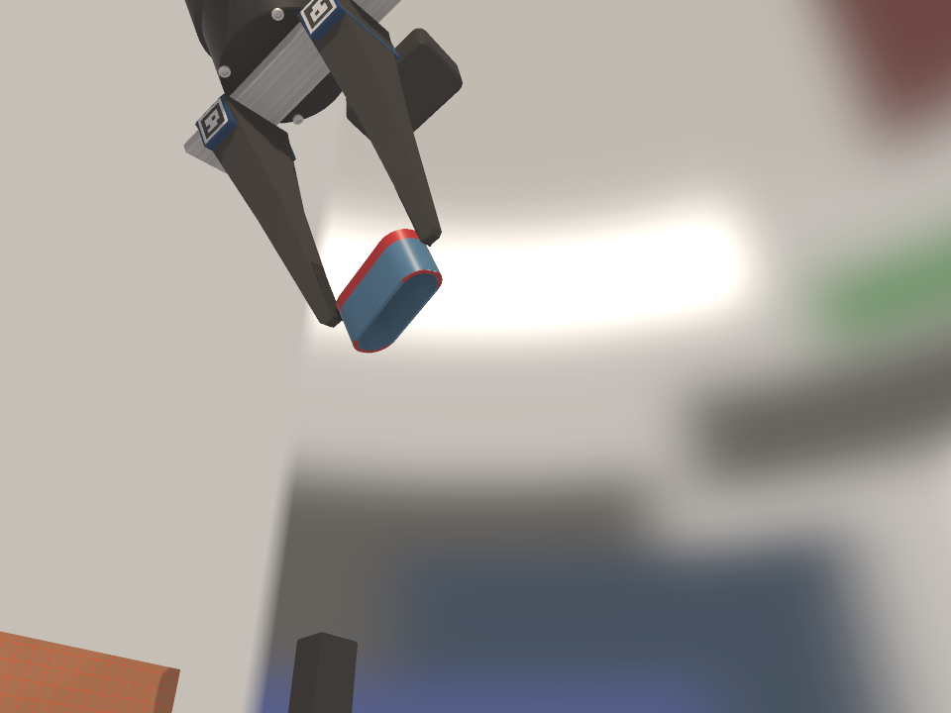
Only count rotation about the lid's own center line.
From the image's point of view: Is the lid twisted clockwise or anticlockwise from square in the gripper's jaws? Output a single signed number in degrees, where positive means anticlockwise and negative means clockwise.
+15
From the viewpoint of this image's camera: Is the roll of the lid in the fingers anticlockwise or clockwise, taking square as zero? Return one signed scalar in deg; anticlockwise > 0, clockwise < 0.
+15
